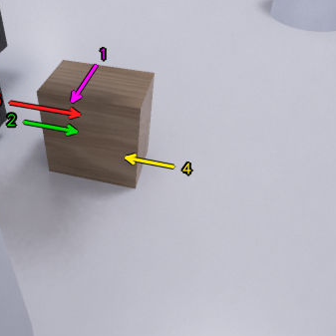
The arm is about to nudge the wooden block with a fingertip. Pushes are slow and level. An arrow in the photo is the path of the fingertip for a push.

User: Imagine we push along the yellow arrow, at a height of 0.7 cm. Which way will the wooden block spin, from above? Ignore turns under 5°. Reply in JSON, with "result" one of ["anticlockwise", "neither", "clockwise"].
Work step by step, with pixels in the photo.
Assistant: The push goes from (173, 166) to (126, 157).
In the photo, it goes mostly left.
The center of mass is at (99, 124). Projected to the push's height, it's at (99, 150).
The push's line passes through the center of mass.
Pushing left, through the center of mass, slides it with almost no turn.
Answer: {"result": "neither"}
